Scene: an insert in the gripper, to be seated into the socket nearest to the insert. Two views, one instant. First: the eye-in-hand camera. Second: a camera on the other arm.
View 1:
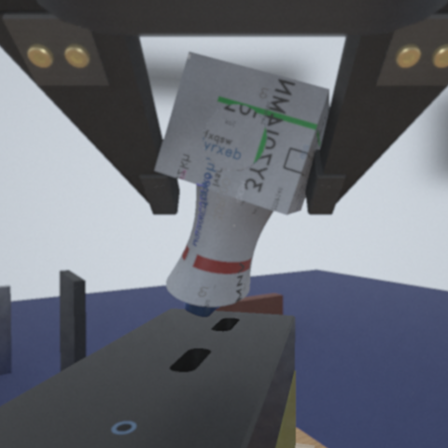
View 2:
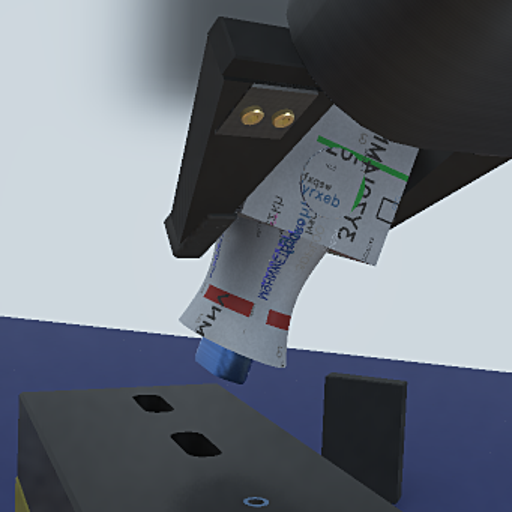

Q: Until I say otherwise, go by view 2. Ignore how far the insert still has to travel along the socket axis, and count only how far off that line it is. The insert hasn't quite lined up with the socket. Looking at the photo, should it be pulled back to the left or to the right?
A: It should be pulled back to the left.
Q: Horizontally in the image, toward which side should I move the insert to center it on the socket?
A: The left.
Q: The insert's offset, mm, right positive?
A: 5.8 mm
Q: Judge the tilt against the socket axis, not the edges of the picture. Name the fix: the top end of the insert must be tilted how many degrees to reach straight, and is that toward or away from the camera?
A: 4 degrees toward the camera
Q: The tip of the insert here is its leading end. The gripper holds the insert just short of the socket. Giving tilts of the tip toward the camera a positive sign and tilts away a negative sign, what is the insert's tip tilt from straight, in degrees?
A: +4°
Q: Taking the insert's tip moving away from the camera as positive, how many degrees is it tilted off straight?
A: -4°
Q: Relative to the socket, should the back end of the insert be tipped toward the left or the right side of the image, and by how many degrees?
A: Toward the left side, 18 degrees
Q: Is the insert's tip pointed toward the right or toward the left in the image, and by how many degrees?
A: Toward the left, 18°
